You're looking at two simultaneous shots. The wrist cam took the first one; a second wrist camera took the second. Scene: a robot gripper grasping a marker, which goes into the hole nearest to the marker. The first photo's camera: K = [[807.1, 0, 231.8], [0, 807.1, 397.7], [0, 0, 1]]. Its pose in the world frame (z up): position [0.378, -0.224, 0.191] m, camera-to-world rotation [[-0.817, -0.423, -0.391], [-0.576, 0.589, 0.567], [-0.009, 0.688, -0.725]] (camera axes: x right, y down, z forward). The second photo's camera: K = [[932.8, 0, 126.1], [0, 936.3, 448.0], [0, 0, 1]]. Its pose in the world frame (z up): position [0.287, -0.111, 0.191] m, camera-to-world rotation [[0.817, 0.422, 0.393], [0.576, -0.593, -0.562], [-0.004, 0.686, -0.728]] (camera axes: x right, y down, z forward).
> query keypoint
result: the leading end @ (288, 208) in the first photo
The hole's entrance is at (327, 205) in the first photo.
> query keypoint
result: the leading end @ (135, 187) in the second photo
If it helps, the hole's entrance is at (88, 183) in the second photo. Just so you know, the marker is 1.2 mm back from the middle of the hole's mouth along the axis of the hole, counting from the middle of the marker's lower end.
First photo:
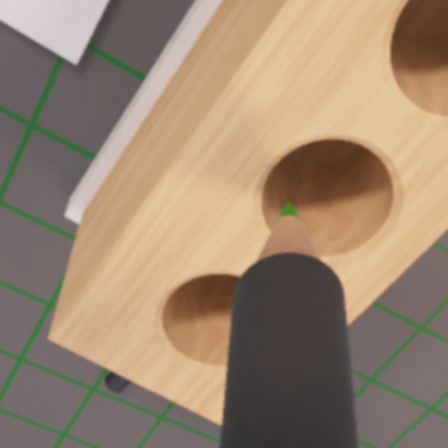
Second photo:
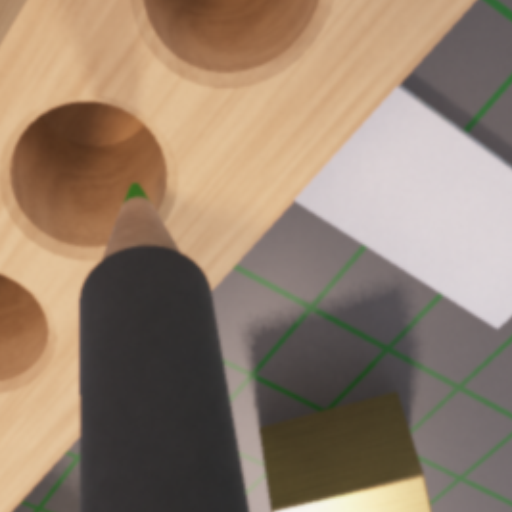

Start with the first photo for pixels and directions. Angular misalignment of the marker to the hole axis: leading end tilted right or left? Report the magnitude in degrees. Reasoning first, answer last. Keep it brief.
Leading end at (288, 208)
50 mm back along its center line: (288, 389)
If it were straight, that would be at (303, 398)
The difference has a component of 13.7 px left
At about 7.38 px/mm, that's 13.7 / 7.38 = 1.9 mm
Its rear end leans asin(1.9 / 50) = 2° that way, so its leading end points right
Answer: Right, 2°

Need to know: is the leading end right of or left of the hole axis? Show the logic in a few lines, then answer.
Leading end at (288, 208), hole at (327, 205)
Gap along the axis ≈ 1.2 mm
Pushed straight in, it lands at (288, 204)
Its miss has a component of 39.0 px left
Scale that way ≈ 5.52 px/mm
Offset = 39.0 / 5.52 = 7.1 mm
Answer: Left

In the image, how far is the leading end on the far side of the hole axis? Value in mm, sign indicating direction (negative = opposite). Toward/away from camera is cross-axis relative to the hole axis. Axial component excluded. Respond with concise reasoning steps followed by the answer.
The first photo: leading end at (288, 208), hole at (327, 205)
The second photo: leading end at (135, 187), hole at (88, 183)
Let g be the gap along the axis, d the offset away from the first photo's camera, and s the offset to the right in the first photo
s ≈ -7.1 mm
In the first photo it looks -0.7 mm out along the axis: 0.51 g + 0.86 d + 0.04 s = -0.7
In the second photo it looks 0.0 mm out along the axis: 0.46 g - 0.86 d + 0.23 s = 0.0
Solving: g = 1.3 mm, d = -1.2 mm
Answer: -1.2

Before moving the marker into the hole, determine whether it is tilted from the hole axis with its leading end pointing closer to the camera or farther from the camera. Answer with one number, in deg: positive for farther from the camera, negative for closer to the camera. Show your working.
Leading end at (288, 208)
50 mm back along its center line: (288, 389)
If it were straight, that would be at (303, 398)
The difference has a component of 9.8 px closer to the camera
At about 5.37 px/mm, that's 9.8 / 5.37 = 1.8 mm
Its rear end leans asin(1.8 / 50) = 2° that way, so its leading end points farther from the camera
Answer: +2

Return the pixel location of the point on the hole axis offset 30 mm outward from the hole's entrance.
(342, 304)

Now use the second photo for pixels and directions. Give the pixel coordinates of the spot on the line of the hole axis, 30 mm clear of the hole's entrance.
(80, 295)

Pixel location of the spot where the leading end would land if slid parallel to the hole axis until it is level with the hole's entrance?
(135, 183)

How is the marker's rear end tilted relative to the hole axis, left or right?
Right
